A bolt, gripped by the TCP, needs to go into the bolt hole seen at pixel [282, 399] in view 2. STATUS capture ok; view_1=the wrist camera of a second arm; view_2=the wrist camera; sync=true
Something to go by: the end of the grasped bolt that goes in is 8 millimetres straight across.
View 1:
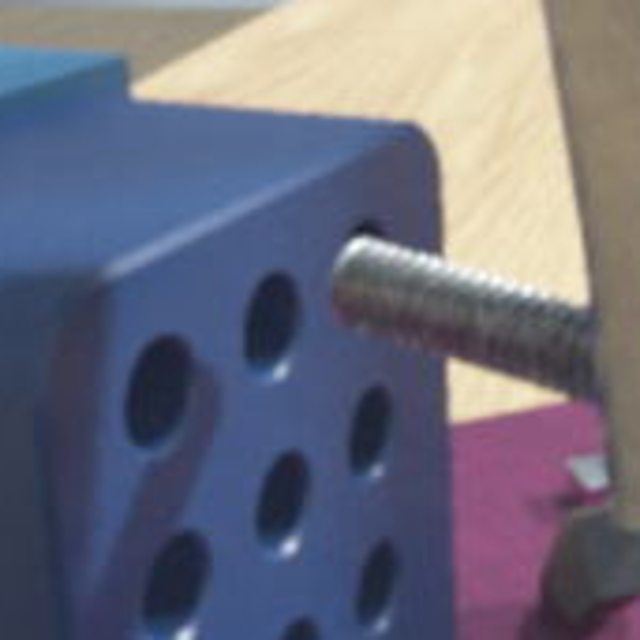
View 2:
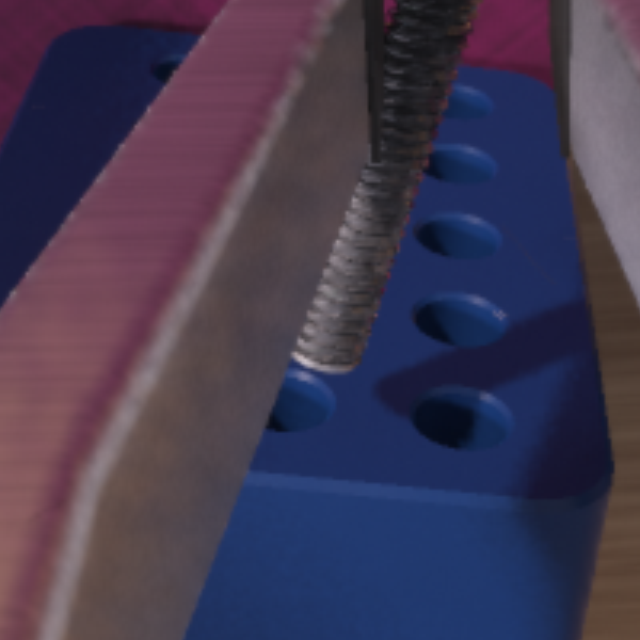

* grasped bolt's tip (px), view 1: [353, 281]
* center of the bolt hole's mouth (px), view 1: [273, 326]
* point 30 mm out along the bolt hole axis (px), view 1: [581, 368]
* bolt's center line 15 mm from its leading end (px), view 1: [497, 326]
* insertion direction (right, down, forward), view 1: [-0.92, -0.11, 0.37]
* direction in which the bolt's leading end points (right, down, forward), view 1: [-0.84, -0.24, 0.49]
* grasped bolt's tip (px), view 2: [320, 352]
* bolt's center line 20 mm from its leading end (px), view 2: [382, 164]
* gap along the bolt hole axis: 10 mm
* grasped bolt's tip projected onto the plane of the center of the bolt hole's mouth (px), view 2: [309, 441]
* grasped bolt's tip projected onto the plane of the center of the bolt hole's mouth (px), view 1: [251, 269]
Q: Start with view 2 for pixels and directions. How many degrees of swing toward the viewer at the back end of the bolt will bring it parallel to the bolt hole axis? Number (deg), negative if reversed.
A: 5
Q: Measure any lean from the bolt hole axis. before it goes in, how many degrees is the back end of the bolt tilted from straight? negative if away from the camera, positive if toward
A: -5°
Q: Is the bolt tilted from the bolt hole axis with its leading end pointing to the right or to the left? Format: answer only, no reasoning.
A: left
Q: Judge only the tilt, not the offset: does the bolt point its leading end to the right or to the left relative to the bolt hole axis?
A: left
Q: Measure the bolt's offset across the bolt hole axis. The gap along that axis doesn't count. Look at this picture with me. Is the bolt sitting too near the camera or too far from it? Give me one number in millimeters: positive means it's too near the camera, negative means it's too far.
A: +6 mm
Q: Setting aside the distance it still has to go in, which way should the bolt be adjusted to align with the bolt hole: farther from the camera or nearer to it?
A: Farther
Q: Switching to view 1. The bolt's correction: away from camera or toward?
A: Away from the camera.
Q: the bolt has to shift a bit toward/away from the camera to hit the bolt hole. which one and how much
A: away, 5 mm
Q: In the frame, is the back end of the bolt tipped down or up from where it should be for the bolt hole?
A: down
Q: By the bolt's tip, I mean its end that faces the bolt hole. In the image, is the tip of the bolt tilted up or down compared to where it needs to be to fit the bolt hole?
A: up
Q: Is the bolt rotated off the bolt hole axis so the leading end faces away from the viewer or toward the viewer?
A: away
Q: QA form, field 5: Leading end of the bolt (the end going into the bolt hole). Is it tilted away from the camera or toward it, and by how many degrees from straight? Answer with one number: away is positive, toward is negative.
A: 8°
